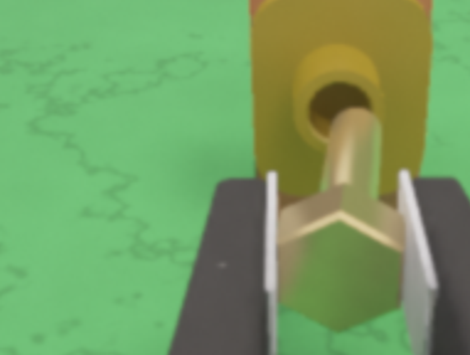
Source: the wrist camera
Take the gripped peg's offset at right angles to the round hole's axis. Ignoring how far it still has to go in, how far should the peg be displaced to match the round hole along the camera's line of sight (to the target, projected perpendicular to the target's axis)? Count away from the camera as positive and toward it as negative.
-1.1 mm

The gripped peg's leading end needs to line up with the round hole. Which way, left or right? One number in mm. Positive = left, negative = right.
2.0

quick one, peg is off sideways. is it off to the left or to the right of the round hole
to the right

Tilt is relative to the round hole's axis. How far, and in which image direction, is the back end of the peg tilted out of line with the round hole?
7° to the left

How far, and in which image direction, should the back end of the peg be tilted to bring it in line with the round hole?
7° to the right
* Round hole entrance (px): (339, 113)
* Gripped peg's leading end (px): (356, 131)
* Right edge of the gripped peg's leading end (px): (381, 129)
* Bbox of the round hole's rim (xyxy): [308, 84, 370, 141]
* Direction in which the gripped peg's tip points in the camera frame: [0.08, -0.54, 0.84]
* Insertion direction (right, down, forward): [-0.04, -0.54, 0.84]
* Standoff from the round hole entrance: 4.9 mm
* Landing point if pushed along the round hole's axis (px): (353, 118)
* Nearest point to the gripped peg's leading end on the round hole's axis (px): (341, 127)
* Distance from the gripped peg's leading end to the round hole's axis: 2.3 mm
